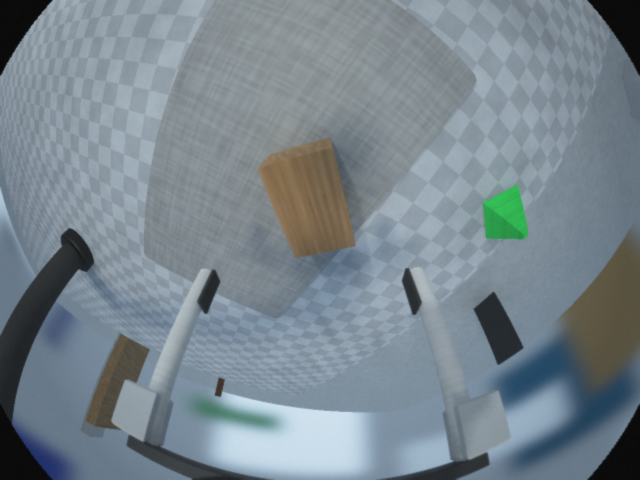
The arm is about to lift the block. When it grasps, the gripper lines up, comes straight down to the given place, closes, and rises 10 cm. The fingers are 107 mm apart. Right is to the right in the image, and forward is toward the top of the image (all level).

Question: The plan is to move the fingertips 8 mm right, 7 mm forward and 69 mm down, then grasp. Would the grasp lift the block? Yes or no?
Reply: Yes

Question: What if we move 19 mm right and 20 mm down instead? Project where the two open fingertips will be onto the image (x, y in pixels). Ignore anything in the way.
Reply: [255, 254] and [422, 251]

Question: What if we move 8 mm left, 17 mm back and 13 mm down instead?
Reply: [221, 279] and [380, 279]

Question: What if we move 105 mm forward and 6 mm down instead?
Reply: [178, 82] and [438, 68]

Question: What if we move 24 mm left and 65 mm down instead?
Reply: [221, 218] and [350, 214]

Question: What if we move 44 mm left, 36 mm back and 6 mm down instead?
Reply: [186, 298] and [324, 306]

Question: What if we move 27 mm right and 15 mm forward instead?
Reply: [256, 256] and [452, 252]

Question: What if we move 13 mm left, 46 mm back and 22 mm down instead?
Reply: [229, 295] and [364, 297]

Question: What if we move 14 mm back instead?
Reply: [224, 290] and [397, 290]
